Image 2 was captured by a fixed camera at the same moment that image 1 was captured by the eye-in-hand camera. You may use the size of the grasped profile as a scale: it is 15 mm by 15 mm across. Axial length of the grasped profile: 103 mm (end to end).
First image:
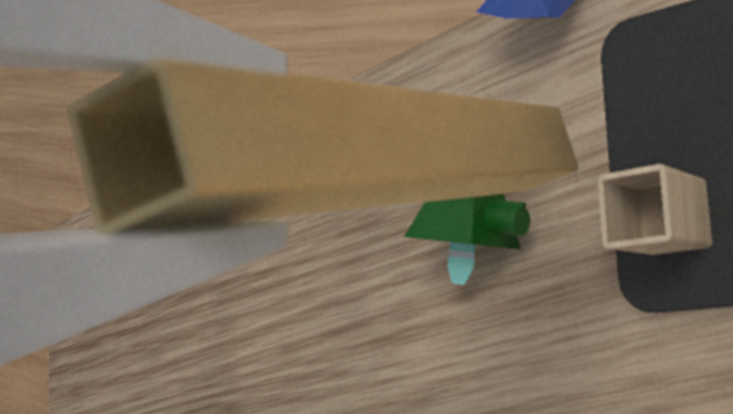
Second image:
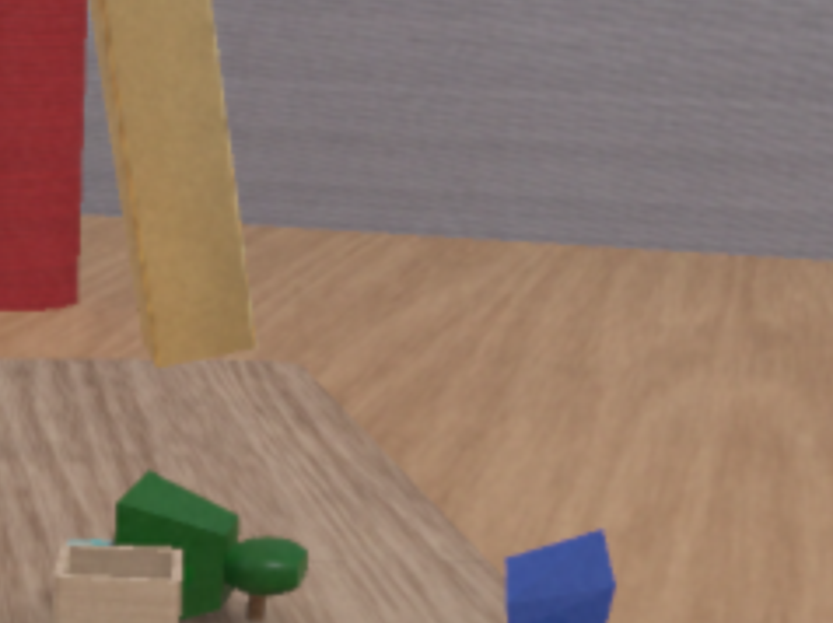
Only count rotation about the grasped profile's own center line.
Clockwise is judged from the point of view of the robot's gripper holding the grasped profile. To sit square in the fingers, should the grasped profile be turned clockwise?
yes

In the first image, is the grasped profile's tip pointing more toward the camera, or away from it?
away
